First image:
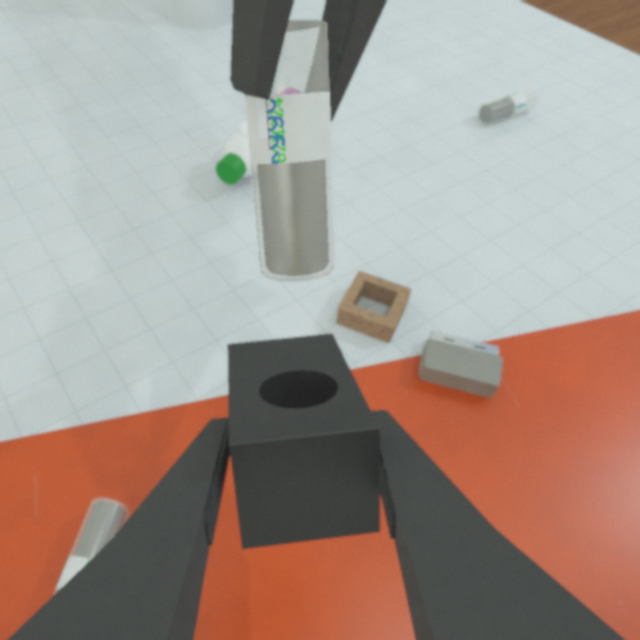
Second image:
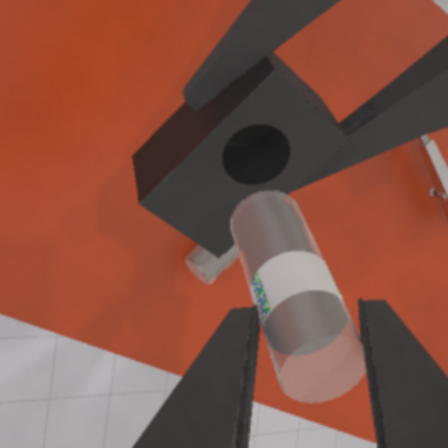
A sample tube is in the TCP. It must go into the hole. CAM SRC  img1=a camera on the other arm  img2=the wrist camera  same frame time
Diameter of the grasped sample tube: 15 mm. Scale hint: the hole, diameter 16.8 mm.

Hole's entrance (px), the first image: (298, 388)
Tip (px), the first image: (297, 271)
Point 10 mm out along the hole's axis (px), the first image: (295, 344)
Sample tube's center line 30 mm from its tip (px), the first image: (287, 111)
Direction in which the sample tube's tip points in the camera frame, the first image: [0.07, 0.93, 0.37]
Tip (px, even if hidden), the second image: (264, 218)
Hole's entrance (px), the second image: (256, 155)
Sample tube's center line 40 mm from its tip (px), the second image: (318, 354)
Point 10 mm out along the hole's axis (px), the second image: (265, 176)
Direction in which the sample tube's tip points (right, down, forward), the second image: [-0.24, -0.52, 0.82]
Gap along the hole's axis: 24 mm
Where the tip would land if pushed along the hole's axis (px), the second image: (241, 160)
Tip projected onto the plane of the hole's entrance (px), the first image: (304, 380)
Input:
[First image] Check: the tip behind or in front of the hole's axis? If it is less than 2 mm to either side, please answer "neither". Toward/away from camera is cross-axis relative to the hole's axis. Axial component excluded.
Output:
Behind
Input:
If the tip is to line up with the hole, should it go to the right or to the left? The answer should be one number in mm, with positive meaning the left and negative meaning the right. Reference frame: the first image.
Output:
1
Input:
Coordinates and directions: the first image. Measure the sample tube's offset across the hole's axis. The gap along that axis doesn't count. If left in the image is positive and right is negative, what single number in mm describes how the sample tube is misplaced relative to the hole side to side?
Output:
-1 mm
